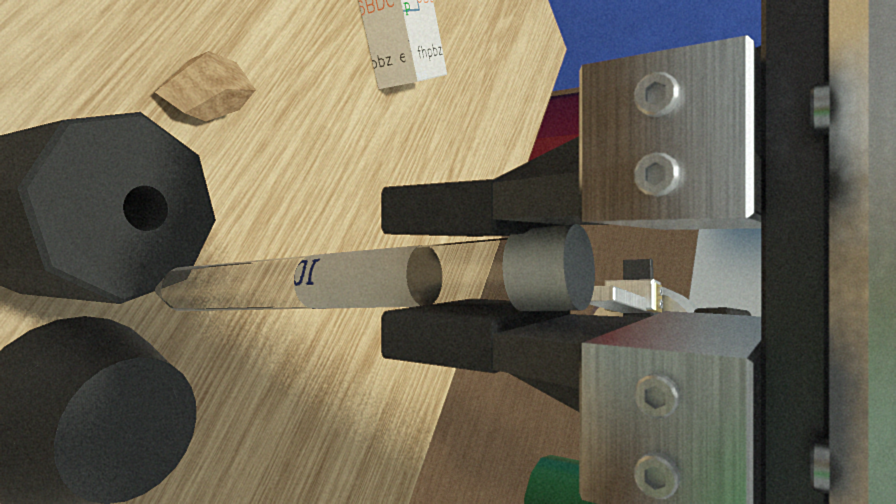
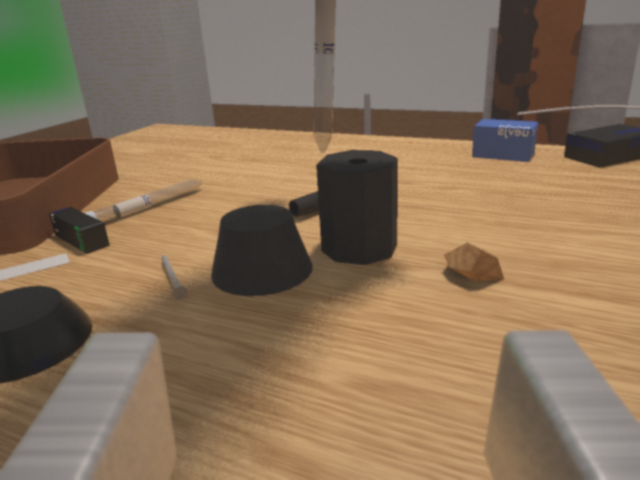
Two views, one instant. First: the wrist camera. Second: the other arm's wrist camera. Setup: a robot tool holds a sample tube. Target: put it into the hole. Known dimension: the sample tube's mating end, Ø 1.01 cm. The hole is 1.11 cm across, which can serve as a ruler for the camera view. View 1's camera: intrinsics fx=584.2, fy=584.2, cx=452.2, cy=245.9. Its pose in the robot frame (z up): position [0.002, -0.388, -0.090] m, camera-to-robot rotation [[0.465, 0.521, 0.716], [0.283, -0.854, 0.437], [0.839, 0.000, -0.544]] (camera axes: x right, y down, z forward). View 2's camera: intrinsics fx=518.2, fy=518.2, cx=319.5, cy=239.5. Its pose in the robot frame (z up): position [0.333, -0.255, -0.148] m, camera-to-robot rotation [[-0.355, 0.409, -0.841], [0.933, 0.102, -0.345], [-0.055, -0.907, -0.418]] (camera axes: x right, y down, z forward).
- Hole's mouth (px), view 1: (146, 208)
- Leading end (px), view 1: (159, 290)
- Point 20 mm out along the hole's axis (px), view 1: (195, 205)
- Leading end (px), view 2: (322, 152)
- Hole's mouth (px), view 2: (358, 161)
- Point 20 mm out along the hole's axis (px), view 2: (357, 125)
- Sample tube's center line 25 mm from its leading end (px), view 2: (323, 106)
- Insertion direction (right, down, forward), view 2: [0.06, 0.91, 0.42]
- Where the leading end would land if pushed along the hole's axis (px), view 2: (323, 164)
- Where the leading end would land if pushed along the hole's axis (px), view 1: (144, 289)
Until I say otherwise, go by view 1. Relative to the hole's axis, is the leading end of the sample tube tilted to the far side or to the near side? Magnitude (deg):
0°
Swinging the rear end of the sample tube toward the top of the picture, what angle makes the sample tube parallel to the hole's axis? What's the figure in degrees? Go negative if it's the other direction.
-4
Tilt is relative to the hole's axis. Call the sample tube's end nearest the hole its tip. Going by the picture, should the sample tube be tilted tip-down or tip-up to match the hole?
tip-up
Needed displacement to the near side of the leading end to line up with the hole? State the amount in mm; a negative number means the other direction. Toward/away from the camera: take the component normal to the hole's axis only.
0
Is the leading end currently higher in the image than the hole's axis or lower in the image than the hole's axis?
Lower
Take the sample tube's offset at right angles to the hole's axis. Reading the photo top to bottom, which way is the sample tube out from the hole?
Toward the bottom
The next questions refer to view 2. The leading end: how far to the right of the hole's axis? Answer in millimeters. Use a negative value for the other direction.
-19
